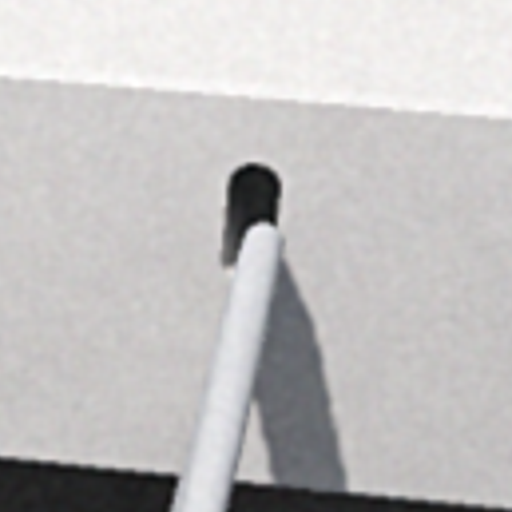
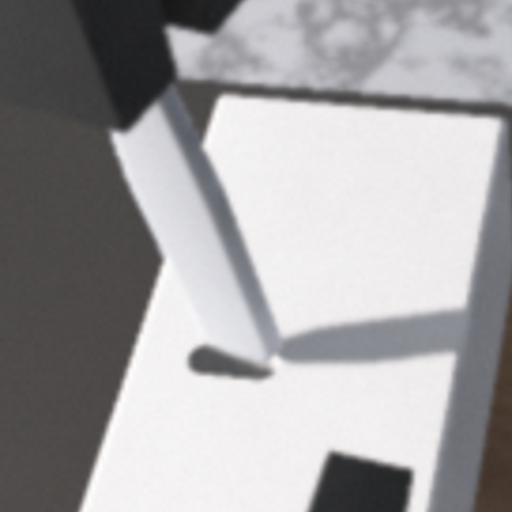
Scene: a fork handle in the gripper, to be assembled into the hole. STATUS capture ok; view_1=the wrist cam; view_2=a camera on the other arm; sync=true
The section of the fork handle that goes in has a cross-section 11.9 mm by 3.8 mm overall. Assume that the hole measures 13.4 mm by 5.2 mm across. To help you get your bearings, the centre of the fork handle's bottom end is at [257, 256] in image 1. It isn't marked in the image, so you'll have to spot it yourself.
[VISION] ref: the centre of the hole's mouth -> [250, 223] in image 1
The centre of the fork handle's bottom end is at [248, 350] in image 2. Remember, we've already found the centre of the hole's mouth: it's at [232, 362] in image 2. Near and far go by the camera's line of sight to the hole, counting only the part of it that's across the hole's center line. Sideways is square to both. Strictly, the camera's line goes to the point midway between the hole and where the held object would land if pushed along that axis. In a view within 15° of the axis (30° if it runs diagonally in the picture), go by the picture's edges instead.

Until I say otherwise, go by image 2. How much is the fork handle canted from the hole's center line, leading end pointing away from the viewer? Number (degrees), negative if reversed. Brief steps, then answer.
Leading end at [248, 350]
30 mm back along its center line: [194, 225]
If it were straight, that would be at [198, 212]
The difference has a component of 10.7 px toward the viewer
At about 6.37 px/mm, that's 10.7 / 6.37 = 1.7 mm
Its tail end leans asin(1.7 / 30) = 3° that way, so its leading end points away from the viewer
So: 3

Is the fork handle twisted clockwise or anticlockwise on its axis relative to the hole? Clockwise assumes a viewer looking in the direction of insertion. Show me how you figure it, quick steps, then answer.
Across its leading end, its midline runs from [225, 343] to [272, 357]
Matched to the hole, that would run from [223, 348] to [273, 353]
So it's rolled about 11° clockwise
So: Clockwise

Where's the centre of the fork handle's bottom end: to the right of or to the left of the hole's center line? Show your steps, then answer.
Leading end at [248, 350], hole at [232, 362]
Gap along the axis ≈ 1.9 mm
Pushed straight in, it lands at [251, 358]
Its miss has a component of 18.9 px to the right
Scale that way ≈ 7.25 px/mm
Offset = 18.9 / 7.25 = 2.6 mm
So: Right
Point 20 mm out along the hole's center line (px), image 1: [239, 333]
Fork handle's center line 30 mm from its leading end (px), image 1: [217, 430]
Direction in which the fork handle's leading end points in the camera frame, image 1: [0.21, -0.57, 0.80]
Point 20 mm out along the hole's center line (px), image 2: [199, 276]
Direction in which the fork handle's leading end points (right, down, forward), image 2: [0.02, 0.47, 0.88]
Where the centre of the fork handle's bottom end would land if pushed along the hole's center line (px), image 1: [258, 246]
